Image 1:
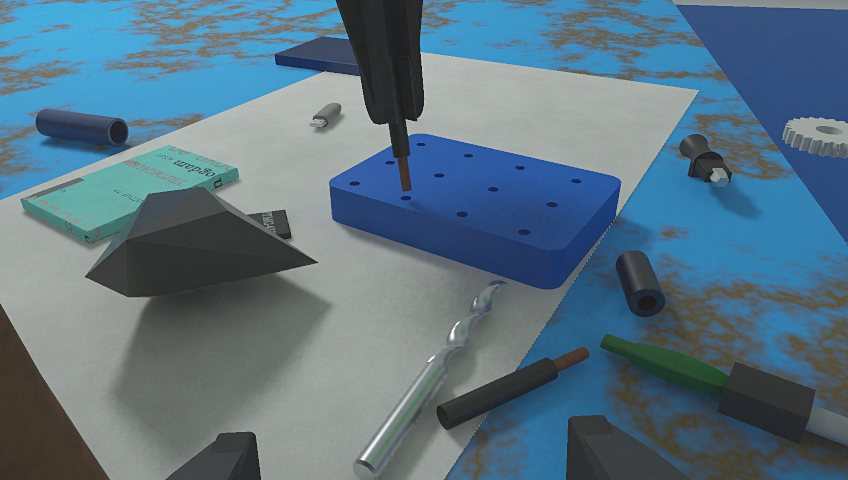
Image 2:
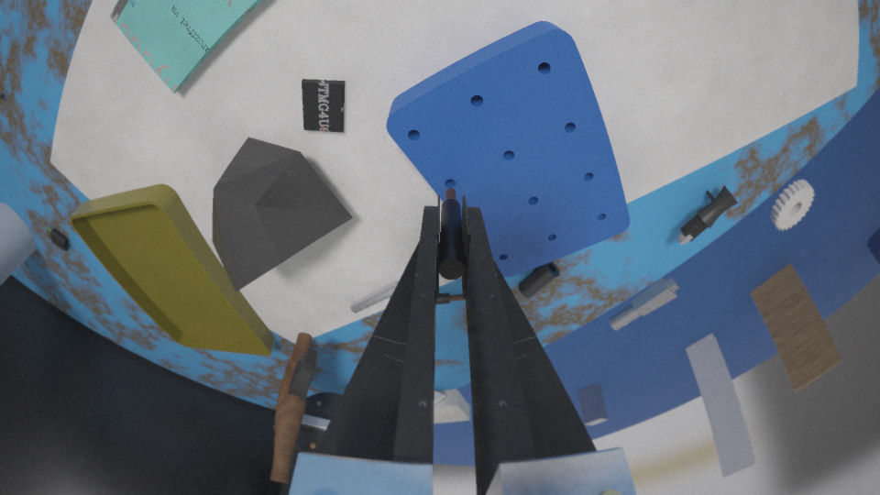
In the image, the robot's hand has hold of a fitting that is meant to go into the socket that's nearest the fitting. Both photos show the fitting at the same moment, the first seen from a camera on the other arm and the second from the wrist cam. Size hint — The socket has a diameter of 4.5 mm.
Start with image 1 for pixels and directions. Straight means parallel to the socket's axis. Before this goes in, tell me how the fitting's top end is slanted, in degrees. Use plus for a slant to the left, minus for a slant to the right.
+7°
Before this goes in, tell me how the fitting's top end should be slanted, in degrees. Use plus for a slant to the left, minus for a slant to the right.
-7°
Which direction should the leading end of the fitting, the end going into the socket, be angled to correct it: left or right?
left
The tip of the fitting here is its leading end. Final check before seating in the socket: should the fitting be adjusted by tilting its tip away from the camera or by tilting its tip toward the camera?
It should be adjusted by tilting its tip 12° away from the camera.
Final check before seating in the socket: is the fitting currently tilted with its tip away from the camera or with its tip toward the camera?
It is tilted with its tip 12° toward the camera.
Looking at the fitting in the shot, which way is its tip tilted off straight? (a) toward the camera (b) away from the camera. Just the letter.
a
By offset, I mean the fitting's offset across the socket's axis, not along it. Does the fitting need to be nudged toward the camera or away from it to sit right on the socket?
Away from it
